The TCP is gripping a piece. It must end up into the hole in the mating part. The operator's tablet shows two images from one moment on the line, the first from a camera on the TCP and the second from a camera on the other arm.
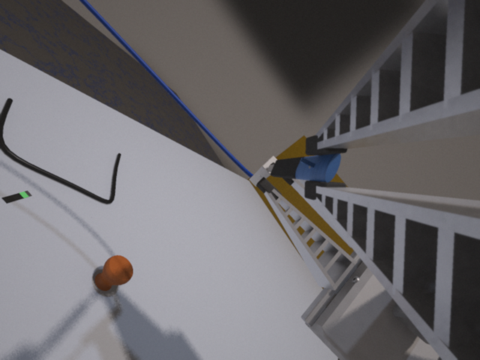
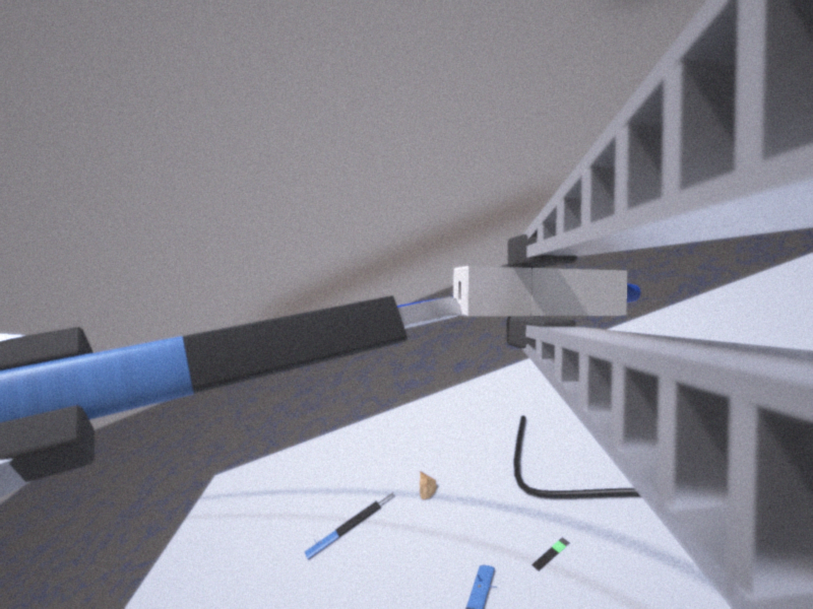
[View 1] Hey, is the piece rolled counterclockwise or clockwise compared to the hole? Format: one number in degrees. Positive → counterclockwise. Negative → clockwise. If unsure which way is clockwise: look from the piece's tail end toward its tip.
23.2

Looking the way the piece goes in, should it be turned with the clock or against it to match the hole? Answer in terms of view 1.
With it

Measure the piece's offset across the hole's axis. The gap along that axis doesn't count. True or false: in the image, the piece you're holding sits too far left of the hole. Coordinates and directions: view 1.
True

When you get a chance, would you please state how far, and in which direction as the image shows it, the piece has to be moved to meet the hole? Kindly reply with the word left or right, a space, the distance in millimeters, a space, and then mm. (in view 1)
right 2.2 mm

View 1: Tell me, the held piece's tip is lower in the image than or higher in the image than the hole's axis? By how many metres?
lower, 0.0026 m

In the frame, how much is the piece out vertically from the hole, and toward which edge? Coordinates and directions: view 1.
2.6 mm, toward the bottom edge

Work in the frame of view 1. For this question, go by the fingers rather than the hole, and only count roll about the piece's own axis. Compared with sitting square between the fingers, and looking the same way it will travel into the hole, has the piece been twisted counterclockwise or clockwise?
clockwise

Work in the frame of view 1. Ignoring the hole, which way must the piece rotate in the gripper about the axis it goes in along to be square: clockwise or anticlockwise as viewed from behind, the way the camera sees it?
anticlockwise

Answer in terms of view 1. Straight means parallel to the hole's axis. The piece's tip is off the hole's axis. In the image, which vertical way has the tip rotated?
Up

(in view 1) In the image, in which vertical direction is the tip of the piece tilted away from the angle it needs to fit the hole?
Up
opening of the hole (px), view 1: (271, 165)
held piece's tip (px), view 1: (269, 168)
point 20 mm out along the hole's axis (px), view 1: (281, 156)
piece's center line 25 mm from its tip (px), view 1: (280, 168)
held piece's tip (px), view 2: (457, 305)
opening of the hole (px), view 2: (459, 291)
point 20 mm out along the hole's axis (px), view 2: (377, 290)
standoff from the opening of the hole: 0.0006 m
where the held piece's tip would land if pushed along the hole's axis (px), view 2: (460, 305)
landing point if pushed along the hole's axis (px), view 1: (268, 168)

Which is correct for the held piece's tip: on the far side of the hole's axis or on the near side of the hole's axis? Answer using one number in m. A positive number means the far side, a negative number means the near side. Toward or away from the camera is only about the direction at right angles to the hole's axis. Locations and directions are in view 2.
-0.0003
